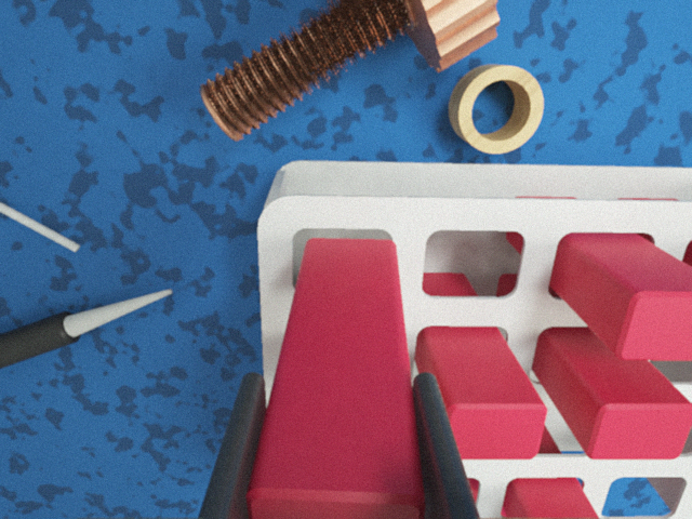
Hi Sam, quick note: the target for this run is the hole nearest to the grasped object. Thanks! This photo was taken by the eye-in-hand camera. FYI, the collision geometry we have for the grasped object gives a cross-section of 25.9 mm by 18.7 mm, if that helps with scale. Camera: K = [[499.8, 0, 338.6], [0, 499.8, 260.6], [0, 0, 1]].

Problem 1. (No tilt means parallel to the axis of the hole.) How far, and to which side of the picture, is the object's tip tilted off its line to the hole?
5° to the right
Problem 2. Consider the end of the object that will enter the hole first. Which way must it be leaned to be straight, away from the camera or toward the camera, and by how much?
Away from the camera, 5°
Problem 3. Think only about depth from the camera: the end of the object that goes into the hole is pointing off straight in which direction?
Toward the camera
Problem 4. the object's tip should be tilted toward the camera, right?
no
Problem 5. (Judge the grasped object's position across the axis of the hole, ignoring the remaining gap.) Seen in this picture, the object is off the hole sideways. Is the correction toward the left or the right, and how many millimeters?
Toward the left, 2 mm
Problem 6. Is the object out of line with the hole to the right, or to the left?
right
